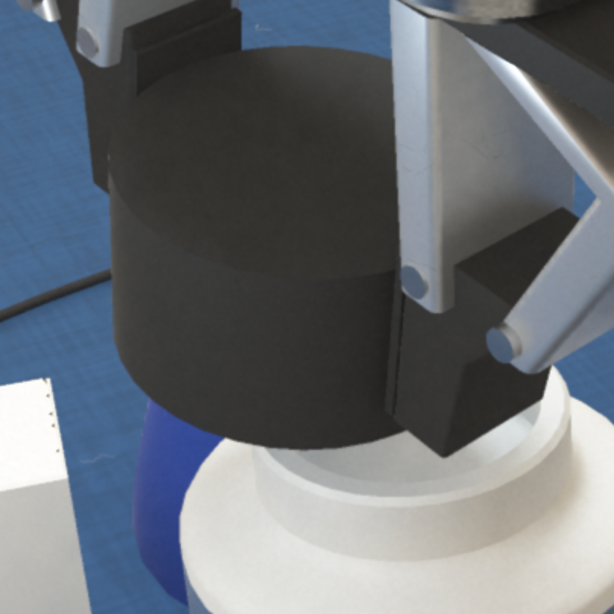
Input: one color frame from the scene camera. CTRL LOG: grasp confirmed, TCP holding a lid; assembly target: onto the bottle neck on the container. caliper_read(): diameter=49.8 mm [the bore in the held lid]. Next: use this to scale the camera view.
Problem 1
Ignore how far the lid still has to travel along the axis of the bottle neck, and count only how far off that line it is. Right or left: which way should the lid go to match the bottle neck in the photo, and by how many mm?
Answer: Right, 14.7 mm

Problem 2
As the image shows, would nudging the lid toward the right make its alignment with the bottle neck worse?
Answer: No

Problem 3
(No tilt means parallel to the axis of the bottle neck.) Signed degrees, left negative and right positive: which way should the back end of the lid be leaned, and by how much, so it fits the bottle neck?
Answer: -7°

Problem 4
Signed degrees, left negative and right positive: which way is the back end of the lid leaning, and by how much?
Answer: +7°

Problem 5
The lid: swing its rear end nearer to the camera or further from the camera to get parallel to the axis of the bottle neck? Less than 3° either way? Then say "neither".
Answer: Further

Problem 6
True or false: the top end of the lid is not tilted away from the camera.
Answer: True

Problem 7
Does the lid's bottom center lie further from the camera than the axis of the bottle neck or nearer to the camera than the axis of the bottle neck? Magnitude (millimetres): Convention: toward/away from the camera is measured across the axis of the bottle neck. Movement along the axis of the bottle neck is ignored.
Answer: Nearer, 2.3 mm

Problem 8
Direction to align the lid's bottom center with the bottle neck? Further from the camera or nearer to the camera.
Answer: Further

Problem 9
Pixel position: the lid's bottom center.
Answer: [300, 322]

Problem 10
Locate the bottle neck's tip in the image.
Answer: [409, 403]

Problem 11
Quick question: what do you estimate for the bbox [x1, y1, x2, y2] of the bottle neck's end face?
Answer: [255, 321, 564, 497]

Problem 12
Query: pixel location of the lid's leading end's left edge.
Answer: [112, 322]

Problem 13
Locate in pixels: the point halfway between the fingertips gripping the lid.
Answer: [306, 283]

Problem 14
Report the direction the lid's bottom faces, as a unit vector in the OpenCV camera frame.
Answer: [-0.07, 0.79, 0.61]

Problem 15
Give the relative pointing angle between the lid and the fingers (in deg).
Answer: 0°

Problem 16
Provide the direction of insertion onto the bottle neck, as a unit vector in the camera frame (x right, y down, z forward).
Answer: [0.05, 0.87, 0.49]

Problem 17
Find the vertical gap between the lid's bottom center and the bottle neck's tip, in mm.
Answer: 17.2 mm

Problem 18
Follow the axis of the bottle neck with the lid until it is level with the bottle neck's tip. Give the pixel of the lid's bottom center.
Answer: [310, 421]
